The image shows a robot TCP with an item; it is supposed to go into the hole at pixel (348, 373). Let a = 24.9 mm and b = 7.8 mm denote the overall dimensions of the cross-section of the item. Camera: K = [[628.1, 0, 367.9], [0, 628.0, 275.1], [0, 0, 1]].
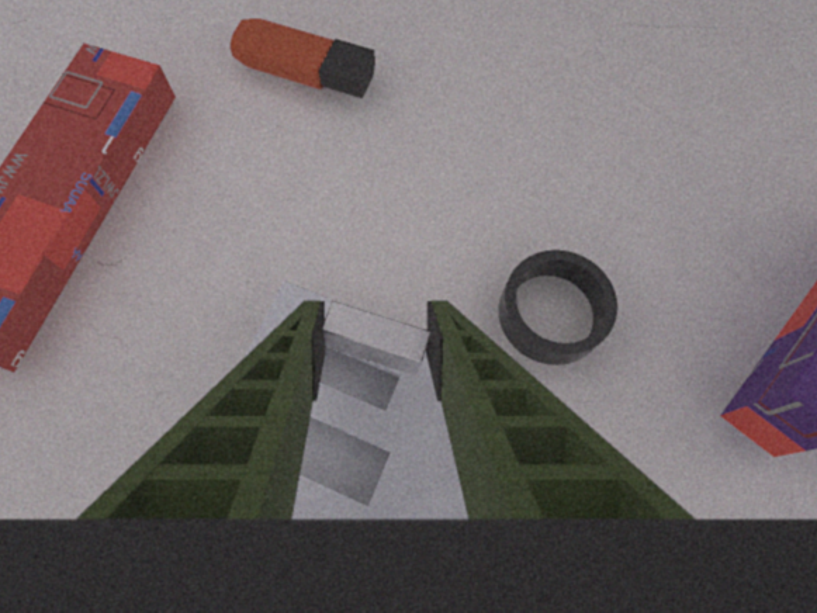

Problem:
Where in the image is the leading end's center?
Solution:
[375, 347]

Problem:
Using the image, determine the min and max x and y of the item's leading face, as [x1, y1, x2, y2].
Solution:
[326, 320, 424, 376]

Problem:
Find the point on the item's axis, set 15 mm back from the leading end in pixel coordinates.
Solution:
[375, 335]

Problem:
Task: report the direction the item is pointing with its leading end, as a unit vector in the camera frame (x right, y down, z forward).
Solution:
[0.00, 0.31, 0.95]

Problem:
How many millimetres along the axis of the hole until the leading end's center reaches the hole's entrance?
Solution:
Hard to tell when looking along the axis: probably 1 to 20 mm. A side view would settle it.

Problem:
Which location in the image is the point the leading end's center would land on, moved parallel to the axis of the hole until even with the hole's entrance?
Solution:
[376, 364]

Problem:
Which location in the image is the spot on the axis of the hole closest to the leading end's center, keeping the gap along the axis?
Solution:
[344, 358]

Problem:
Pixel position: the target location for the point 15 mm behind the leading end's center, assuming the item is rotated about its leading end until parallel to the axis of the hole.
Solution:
[374, 331]

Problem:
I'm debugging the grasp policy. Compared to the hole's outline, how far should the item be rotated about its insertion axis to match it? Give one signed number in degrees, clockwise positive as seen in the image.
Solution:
6°

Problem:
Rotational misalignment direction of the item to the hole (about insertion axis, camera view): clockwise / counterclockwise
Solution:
counterclockwise

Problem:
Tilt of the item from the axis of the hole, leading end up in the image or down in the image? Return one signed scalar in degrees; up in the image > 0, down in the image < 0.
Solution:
+4

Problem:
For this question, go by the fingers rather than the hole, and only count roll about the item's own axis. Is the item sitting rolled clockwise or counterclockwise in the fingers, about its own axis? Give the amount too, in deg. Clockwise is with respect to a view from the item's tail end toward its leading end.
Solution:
18° clockwise

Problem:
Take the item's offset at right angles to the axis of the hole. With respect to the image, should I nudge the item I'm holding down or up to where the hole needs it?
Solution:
down

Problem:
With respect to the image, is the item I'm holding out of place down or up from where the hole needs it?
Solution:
up

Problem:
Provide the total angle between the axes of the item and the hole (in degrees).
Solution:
5
